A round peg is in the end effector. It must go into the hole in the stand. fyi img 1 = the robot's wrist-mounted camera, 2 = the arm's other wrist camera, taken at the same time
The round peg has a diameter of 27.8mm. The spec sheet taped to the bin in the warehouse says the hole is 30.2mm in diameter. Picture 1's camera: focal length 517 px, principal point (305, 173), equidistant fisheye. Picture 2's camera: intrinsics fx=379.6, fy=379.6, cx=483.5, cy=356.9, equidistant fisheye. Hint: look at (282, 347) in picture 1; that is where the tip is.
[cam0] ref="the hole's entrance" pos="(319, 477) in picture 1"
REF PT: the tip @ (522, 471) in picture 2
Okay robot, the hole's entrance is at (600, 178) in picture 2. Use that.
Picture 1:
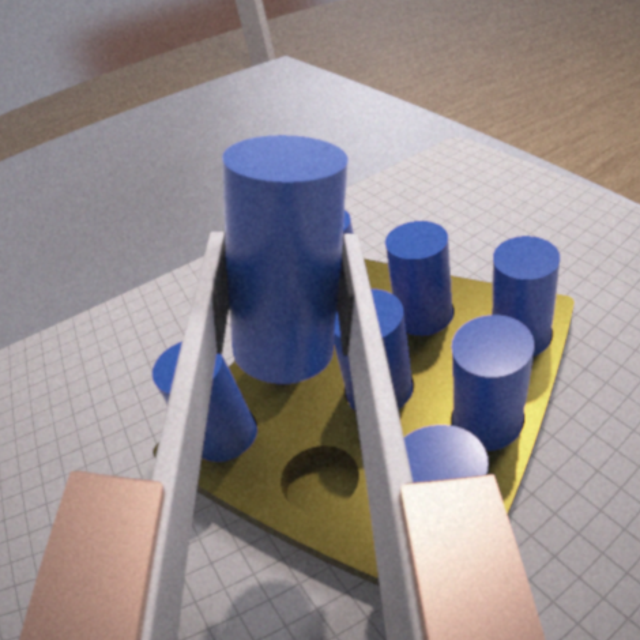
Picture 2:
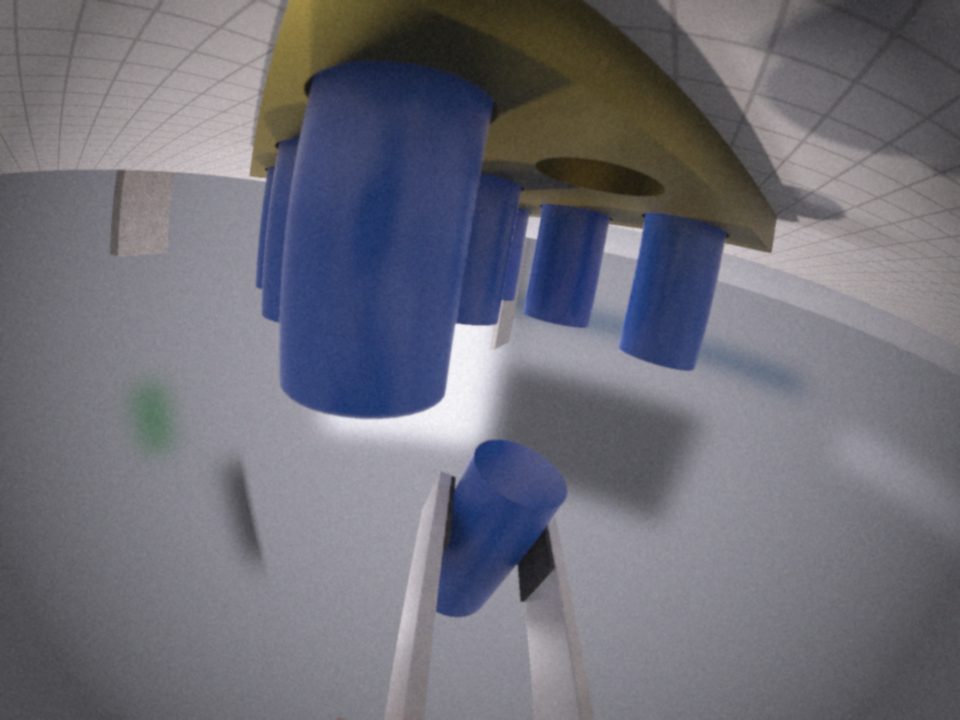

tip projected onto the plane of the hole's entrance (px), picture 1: (329, 476)
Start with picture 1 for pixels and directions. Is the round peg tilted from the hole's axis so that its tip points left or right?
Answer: left
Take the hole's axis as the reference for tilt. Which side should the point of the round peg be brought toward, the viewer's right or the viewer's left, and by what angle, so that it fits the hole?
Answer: The viewer's right, 14.2°
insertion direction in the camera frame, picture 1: [0.20, 0.87, 0.45]
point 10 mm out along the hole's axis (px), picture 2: (593, 219)
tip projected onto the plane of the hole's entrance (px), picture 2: (583, 174)
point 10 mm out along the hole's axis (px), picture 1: (314, 465)
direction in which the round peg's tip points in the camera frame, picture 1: [-0.03, 0.92, 0.40]
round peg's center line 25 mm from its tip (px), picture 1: (283, 273)
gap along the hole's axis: 75.7 mm
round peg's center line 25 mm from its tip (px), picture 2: (485, 530)
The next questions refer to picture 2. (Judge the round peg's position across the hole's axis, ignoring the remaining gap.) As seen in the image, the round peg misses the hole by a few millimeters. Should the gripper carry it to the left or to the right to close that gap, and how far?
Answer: To the right, 3.8 mm
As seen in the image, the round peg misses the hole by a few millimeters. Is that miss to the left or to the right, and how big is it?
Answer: To the left, 3.8 mm
